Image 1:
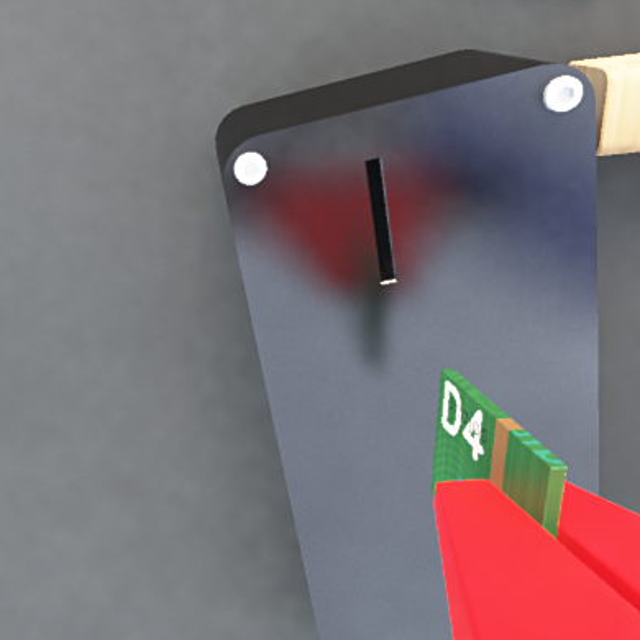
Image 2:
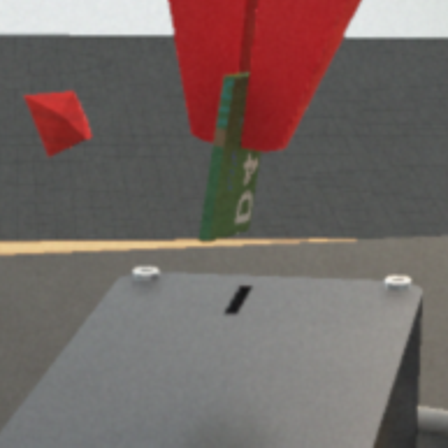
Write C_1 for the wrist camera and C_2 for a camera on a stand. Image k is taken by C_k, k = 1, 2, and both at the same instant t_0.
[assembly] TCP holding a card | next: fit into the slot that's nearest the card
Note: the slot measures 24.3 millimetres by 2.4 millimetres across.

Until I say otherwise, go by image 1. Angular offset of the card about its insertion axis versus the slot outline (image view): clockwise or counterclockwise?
clockwise
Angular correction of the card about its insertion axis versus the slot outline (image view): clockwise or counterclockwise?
counterclockwise
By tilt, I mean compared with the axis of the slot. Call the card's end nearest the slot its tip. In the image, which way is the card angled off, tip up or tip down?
Tip down
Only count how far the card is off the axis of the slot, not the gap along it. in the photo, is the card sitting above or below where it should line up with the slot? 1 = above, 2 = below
2
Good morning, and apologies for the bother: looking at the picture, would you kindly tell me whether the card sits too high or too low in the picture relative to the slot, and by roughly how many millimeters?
Too low, by 32 mm
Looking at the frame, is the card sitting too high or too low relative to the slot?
Too low
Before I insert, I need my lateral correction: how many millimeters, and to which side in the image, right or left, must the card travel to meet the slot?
10 mm, left
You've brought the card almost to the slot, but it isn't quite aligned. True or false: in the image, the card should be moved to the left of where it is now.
True
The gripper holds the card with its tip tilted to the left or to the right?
The tip is tilted to the left.
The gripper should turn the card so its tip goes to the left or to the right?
So the tip goes to the right.
